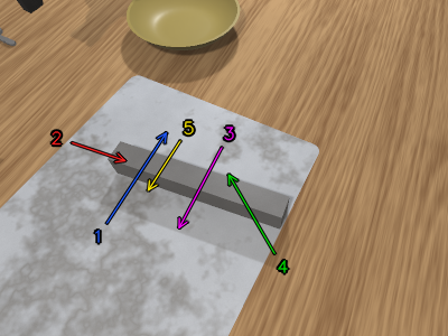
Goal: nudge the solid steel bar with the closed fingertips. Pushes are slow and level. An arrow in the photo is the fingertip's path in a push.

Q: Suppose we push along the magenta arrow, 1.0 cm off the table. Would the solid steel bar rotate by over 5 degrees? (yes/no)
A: yes
